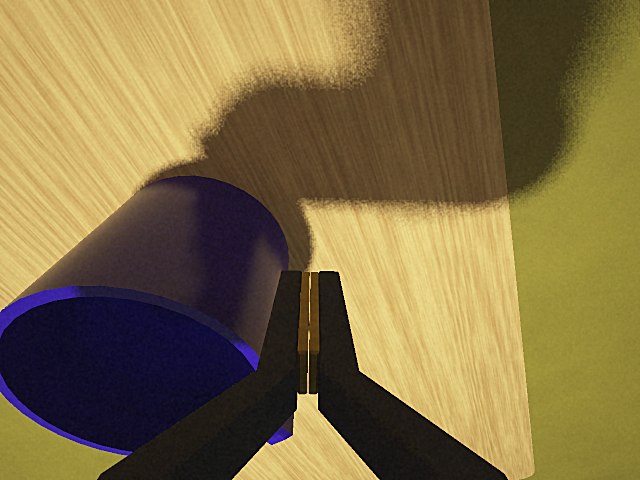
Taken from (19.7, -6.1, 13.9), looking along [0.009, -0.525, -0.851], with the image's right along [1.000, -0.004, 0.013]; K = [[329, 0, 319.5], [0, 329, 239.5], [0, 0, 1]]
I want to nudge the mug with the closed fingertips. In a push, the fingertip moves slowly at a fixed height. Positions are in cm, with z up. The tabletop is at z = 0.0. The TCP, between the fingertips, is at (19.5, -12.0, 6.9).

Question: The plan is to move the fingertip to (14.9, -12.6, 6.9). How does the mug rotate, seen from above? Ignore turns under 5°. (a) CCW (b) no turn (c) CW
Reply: a
